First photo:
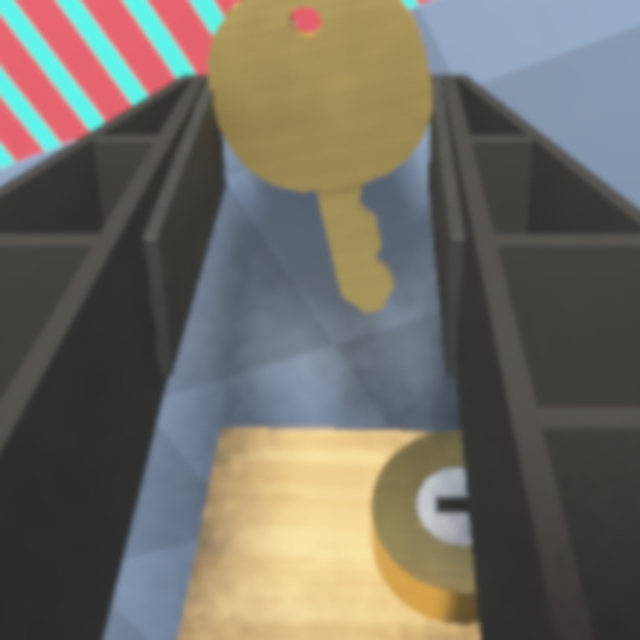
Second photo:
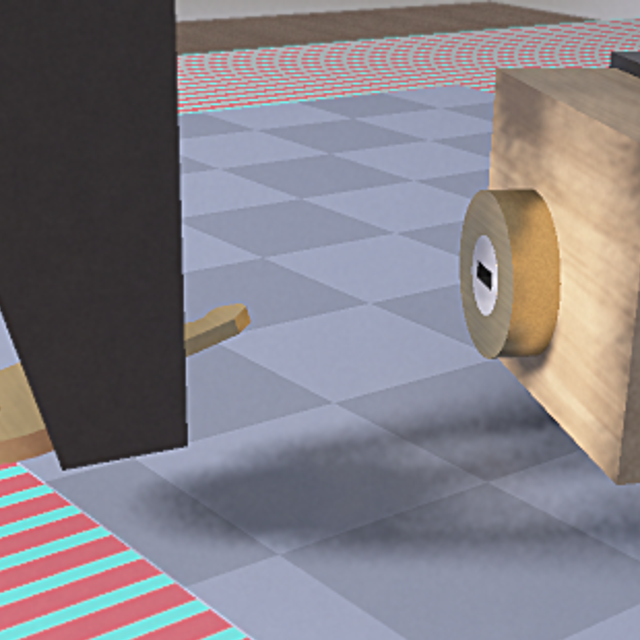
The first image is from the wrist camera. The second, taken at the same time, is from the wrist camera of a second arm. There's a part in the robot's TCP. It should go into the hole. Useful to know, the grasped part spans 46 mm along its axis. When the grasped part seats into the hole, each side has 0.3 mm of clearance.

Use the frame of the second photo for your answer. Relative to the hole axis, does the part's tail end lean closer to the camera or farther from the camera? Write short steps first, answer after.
If it were straight, the part would be seen about 81° from end-on
It's seen about 75° from end-on
Its tail end leans 81 - 75 = 6° closer to the camera, so its leading end points farther from the camera
Final answer: closer

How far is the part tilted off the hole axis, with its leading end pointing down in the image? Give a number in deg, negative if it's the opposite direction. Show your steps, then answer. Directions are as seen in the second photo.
Leading end at (245,312)
30 mm back along its center line: (60,393)
If it were straight, that would be at (39,323)
The difference has a component of 70.7 px down in the image
At about 6.97 px/mm, that's 70.7 / 6.97 = 10.1 mm
Its tail end leans asin(10.1 / 30) = 20° that way, so its leading end points up in the image
Final answer: -20

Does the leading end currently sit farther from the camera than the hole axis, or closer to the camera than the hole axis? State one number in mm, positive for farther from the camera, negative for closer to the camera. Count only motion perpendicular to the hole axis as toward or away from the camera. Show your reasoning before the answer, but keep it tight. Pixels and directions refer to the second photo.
The second photo: leading end at (245,312), hole at (484,275)
The first photo: leading end at (373,306), hole at (459,505)
Let g be the gap along the axis, d the offset away from the second photo's camera, and s the offset downward in the second photo
s ≈ 4.0 mm
In the second photo it looks 36.2 mm out along the axis: 0.95 g + 0.32 d = 36.2
In the first photo it looks -13.2 mm across the axis (right is positive): 0.91 d - 0.41 s = -13.2
Solving: g = 42.4 mm, d = -12.7 mm
Final answer: -12.7
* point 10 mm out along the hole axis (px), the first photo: (462,463)
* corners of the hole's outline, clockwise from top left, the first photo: (434,495), (484,497), (485,514), (435,513)
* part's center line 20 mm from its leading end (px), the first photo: (341,169)
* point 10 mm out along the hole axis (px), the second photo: (427,278)
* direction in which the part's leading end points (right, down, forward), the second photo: [0.84, -0.43, 0.32]
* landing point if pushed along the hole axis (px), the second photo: (511,298)
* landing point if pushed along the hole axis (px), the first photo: (375,504)

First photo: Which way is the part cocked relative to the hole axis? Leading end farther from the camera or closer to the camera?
closer
